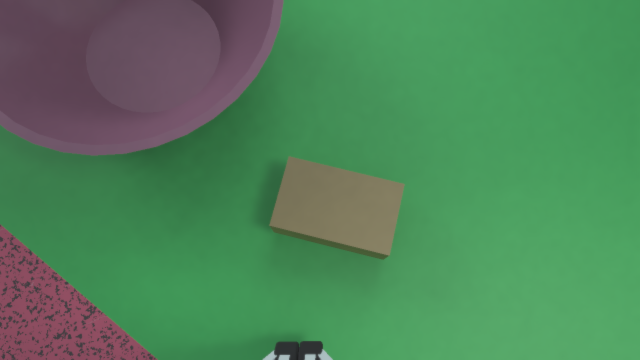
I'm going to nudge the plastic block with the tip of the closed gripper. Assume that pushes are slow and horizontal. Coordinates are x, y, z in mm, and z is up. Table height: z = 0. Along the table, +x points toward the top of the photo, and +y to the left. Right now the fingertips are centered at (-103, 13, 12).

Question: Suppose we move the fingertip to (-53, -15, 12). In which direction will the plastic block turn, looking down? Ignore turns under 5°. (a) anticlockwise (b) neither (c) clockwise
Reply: a

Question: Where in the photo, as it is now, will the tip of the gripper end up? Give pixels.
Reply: (375, 216)

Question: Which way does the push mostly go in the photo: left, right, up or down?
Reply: up

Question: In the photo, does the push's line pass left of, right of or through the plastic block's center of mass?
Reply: Right of it
